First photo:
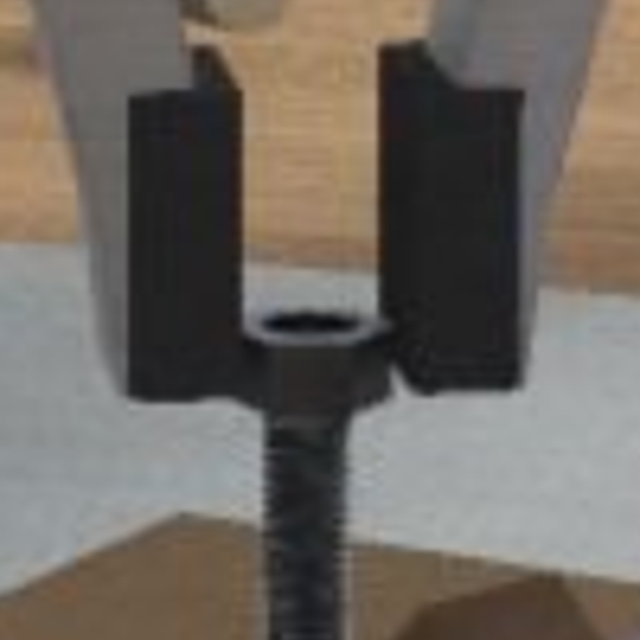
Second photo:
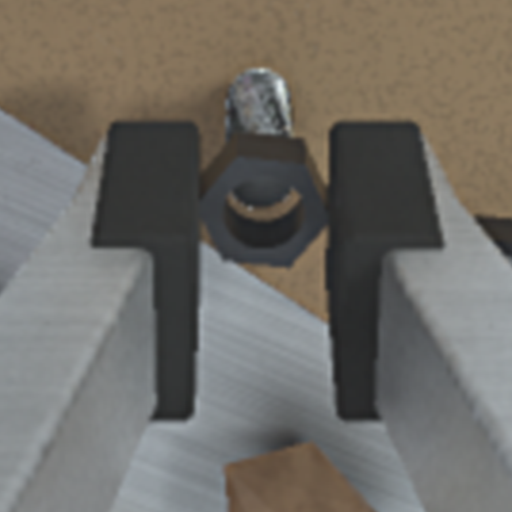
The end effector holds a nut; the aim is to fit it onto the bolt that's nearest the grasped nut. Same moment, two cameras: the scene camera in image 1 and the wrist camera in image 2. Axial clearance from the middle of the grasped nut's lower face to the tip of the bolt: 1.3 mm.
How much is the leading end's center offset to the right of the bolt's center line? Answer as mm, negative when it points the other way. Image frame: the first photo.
0
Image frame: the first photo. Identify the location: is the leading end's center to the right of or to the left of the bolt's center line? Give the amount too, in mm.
0 mm
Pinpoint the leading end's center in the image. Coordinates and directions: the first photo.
(309, 399)
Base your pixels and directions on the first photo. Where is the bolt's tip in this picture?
(306, 414)
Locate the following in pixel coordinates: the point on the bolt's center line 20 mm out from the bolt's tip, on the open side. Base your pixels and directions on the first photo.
(306, 189)
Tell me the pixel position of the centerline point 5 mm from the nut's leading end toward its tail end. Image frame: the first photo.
(309, 344)
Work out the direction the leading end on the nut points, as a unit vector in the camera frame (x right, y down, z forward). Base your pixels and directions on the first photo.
[-0.03, 0.96, 0.29]
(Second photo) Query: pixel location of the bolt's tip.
(260, 179)
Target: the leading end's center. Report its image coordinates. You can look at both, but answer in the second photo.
(263, 185)
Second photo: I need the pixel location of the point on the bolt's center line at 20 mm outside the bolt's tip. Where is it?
(261, 268)
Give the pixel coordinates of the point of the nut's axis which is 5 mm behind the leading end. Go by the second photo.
(263, 205)
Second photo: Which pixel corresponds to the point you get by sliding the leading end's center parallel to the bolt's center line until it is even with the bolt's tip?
(262, 179)
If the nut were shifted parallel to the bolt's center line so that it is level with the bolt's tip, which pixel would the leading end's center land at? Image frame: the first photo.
(309, 414)
